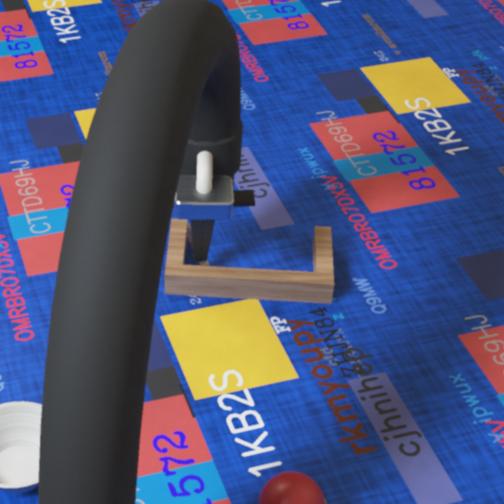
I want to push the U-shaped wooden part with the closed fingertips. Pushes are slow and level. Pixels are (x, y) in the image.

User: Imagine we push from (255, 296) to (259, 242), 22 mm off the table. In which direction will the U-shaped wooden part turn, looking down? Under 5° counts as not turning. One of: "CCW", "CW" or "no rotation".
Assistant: CCW
